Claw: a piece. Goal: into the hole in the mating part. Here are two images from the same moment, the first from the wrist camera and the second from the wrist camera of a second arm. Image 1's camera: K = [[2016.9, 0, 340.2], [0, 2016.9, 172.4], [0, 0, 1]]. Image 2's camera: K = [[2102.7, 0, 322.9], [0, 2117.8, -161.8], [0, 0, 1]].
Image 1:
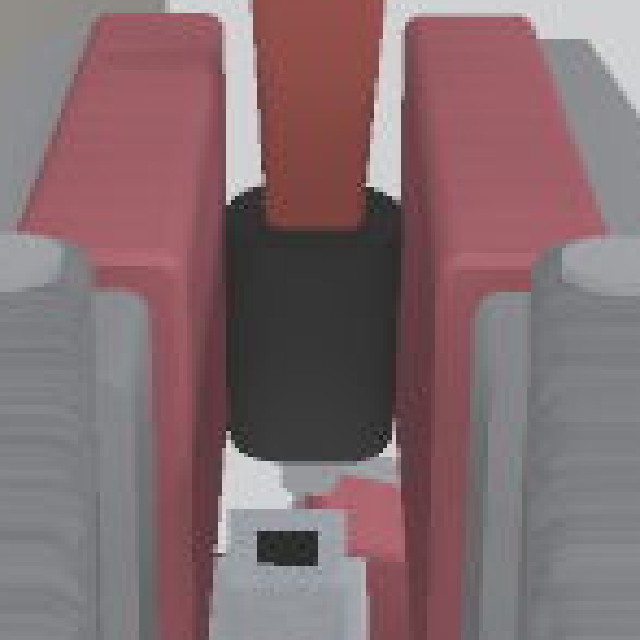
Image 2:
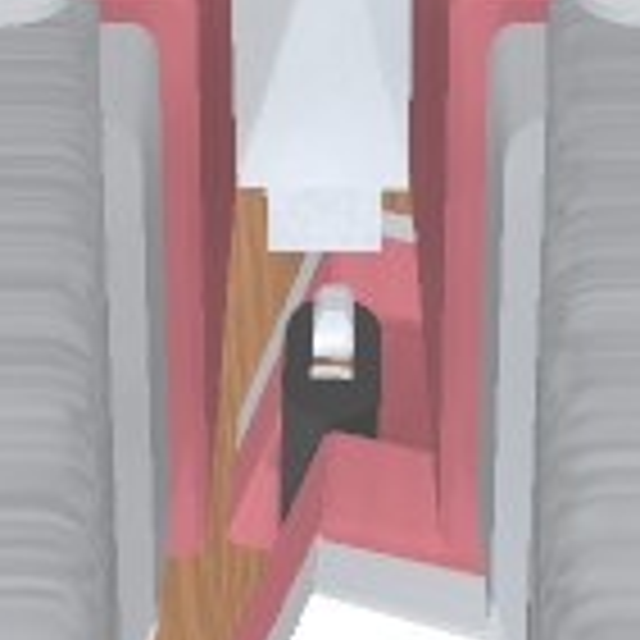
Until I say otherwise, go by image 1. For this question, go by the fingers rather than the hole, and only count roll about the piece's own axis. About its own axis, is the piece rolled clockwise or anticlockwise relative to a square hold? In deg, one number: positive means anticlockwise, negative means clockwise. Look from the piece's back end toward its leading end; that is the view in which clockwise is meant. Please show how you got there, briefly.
Across its leading end, its midline runs from (292, 486) to (326, 487)
Square in the fingers, that would run from (292, 486) to (326, 487)
So it's rolled about 0°
Answer: 0
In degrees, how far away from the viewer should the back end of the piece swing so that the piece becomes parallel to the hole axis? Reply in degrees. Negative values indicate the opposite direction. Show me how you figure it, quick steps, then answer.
Leading end at (309, 486)
30 mm back along its center line: (316, 83)
If it were straight, that would be at (313, 94)
The difference has a component of 10.9 px away from the viewer
At about 10.95 px/mm, that's 10.9 / 10.95 = 1.0 mm
Its back end leans asin(1.0 / 30) = 2° that way, so its leading end points toward the viewer
Answer: -2
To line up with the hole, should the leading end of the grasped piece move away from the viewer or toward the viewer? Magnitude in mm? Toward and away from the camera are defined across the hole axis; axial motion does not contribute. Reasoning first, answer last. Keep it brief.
Image 1: leading end at (309, 486), hole at (286, 548)
Image 2: leading end at (334, 298), hole at (326, 205)
Let g be the gap along the axis, d the offset away from image 1's camera, and s the offset to the right in image 1
s ≈ 1.4 mm
In image 1 it looks 3.7 mm out along the axis: 0.66 g + 0.75 d - 0.01 s = 3.7
In image 2 it looks 0.5 mm across the axis (right is positive): -1.0 d - 0.04 s = 0.5
Solving: g = 6.3 mm, d = -0.6 mm
Answer: 0.6 mm away
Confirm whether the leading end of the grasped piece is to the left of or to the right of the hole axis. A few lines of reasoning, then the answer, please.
Leading end at (309, 486), hole at (286, 548)
Gap along the axis ≈ 6.2 mm
Pushed straight in, it lands at (308, 554)
Its miss has a component of 21.6 px to the right
Scale that way ≈ 15.61 px/mm
Offset = 21.6 / 15.61 = 1.4 mm
Answer: right
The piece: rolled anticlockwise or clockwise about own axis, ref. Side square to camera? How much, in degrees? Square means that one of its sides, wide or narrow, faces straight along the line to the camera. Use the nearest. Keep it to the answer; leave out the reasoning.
0°
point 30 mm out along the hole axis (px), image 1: (287, 180)
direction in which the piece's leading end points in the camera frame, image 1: [-0.02, 0.81, 0.59]
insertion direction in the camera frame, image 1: [-0.02, 0.79, 0.61]
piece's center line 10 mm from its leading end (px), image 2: (330, 411)
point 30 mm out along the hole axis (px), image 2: (329, 535)
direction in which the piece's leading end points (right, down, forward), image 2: [0.03, -0.84, -0.55]
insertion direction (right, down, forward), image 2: [-0.01, -0.83, -0.55]
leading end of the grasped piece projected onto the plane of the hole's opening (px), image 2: (334, 222)
